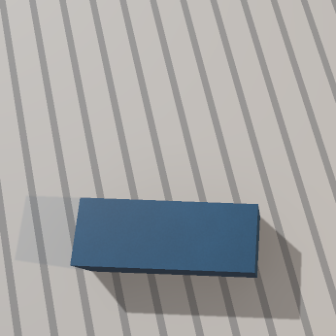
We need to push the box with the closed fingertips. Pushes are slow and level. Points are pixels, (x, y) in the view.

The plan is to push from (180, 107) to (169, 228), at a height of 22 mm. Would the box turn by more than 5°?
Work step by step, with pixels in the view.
In the view, it goes mostly down.
The center of mass is at (171, 239). Projected to the push's height, it's at (168, 236).
The push's line passes through the center of mass.
Pushing down, through the center of mass, slides it with almost no turn.
Answer: No
